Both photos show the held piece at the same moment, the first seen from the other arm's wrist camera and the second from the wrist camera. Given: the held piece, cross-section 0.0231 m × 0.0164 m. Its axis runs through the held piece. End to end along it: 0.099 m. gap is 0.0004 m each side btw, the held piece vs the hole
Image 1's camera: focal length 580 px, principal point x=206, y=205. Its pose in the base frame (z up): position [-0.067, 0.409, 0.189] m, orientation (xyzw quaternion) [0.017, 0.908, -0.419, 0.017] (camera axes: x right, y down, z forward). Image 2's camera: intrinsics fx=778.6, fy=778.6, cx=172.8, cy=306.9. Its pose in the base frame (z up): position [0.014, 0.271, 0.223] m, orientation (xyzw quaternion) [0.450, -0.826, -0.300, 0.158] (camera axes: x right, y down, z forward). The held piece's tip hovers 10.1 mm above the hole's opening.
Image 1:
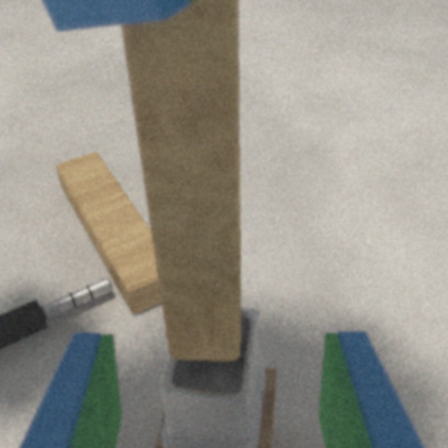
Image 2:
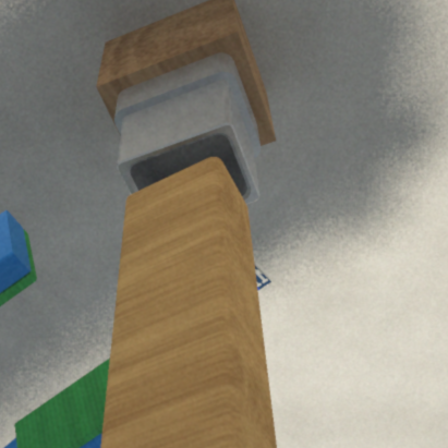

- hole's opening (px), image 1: x=212, y=347
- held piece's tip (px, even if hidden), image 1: x=207, y=322
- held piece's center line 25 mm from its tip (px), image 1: x=201, y=249
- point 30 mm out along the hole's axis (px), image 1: x=207, y=265
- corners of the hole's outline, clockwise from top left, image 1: x=188, y=306, x=251, y=313, x=240, y=393, x=169, y=383
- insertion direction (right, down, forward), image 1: [0.04, 0.76, 0.65]
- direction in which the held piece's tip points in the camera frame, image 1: [0.04, 0.76, 0.65]
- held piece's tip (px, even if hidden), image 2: x=187, y=202
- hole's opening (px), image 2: x=189, y=182
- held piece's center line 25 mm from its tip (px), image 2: x=187, y=270
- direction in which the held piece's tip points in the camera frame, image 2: [0.01, -0.64, 0.77]
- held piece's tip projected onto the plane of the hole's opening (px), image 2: x=186, y=179
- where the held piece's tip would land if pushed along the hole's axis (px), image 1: x=208, y=347
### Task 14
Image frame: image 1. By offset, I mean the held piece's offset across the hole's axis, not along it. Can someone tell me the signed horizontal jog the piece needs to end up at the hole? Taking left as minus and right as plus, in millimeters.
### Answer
+1.0 mm
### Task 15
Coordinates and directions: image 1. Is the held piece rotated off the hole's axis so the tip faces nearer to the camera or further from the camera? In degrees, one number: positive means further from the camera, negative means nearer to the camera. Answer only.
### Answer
0
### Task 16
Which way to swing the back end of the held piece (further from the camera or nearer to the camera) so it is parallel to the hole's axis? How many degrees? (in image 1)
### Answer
0 degrees
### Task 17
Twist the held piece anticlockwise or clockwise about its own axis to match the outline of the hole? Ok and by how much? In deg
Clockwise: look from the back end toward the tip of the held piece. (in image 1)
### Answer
6 degrees clockwise
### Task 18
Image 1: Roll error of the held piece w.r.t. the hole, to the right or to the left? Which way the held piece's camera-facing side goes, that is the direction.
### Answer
right
